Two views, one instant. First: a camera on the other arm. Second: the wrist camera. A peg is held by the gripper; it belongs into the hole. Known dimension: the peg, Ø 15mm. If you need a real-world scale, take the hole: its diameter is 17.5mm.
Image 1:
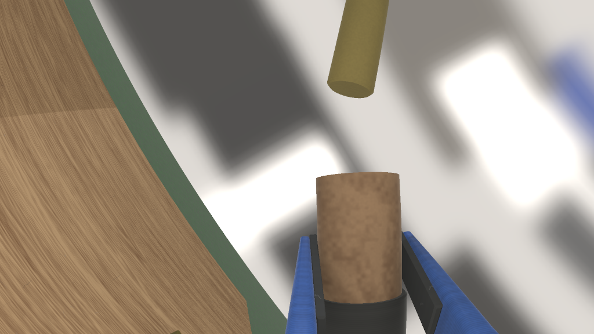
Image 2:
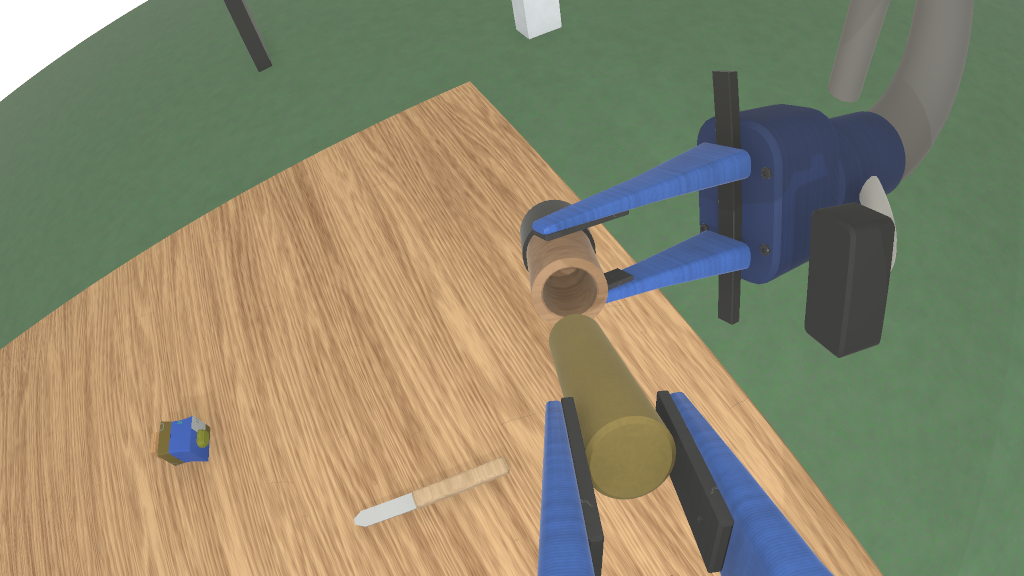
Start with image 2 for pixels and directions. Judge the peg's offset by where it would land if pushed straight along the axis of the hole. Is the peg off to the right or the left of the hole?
It's off to the left.
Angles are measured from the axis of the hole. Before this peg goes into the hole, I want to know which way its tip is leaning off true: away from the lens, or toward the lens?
Away from the lens
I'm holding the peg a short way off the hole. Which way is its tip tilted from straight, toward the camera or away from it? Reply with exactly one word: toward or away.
away
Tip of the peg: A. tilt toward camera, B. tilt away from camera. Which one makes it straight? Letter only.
A
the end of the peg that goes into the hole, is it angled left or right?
left
